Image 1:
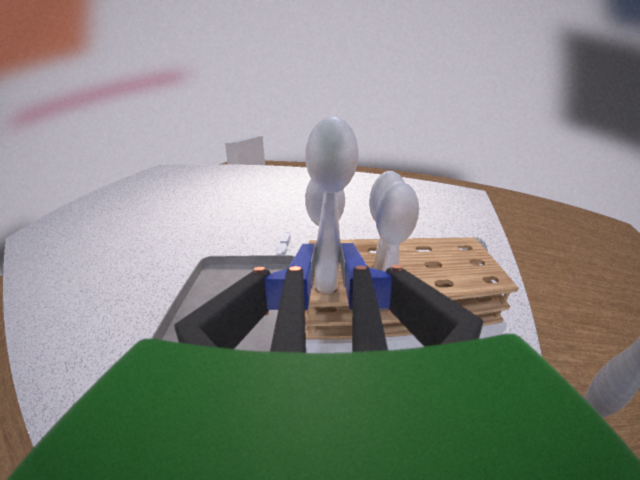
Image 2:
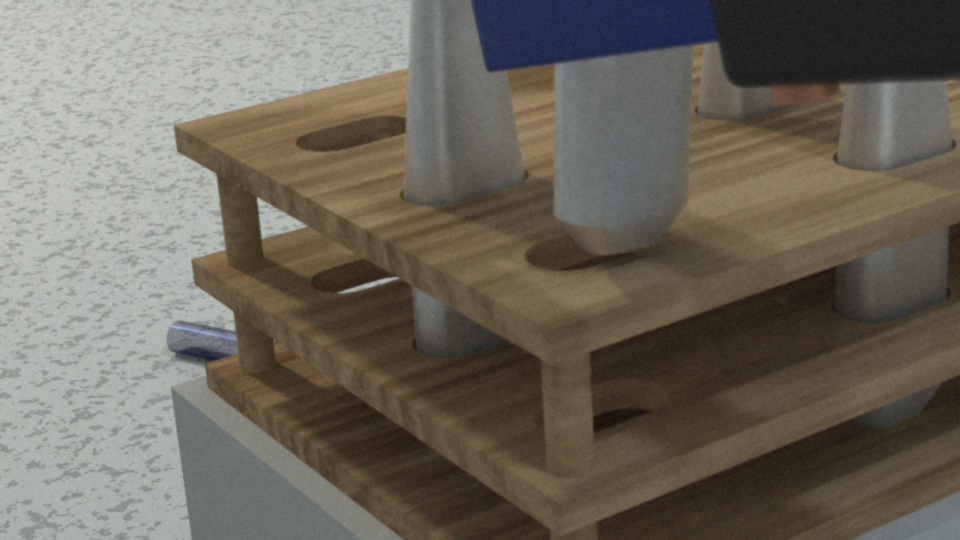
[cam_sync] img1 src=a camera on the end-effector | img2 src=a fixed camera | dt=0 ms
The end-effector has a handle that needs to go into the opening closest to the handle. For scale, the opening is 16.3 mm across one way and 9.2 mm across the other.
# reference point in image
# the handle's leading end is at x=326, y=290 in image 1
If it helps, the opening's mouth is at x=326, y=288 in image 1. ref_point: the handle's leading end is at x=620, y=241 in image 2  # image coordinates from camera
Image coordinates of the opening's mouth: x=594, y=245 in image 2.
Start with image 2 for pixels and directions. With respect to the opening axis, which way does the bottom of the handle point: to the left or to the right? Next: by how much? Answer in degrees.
Left, 3°
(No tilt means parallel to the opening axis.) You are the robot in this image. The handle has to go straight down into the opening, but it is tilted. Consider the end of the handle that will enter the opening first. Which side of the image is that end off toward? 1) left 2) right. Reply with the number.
1
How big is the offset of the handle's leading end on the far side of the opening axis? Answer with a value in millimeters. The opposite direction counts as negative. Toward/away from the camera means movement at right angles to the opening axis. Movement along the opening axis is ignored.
-4
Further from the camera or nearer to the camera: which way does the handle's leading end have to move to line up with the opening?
Further
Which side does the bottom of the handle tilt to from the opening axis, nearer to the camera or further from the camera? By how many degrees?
Nearer, 1°
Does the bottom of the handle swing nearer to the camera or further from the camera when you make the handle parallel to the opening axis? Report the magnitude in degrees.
Further, 1°
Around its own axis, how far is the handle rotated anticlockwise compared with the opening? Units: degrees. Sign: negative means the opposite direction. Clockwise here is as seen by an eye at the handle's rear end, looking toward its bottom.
0
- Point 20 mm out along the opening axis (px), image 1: x=326, y=265
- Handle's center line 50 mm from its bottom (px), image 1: x=329, y=225
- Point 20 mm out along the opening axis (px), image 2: x=587, y=65
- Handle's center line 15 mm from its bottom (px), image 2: x=623, y=103
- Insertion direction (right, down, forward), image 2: [0.06, 0.92, 0.38]
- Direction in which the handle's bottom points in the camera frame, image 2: [0.01, 0.93, 0.37]
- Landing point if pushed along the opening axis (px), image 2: x=621, y=259
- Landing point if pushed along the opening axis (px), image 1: x=326, y=293
